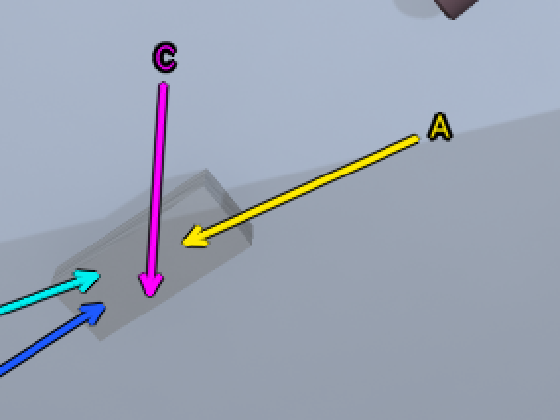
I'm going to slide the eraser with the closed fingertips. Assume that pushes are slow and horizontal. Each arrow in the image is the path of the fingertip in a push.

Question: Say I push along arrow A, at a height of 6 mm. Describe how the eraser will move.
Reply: It slides along with almost no turn.
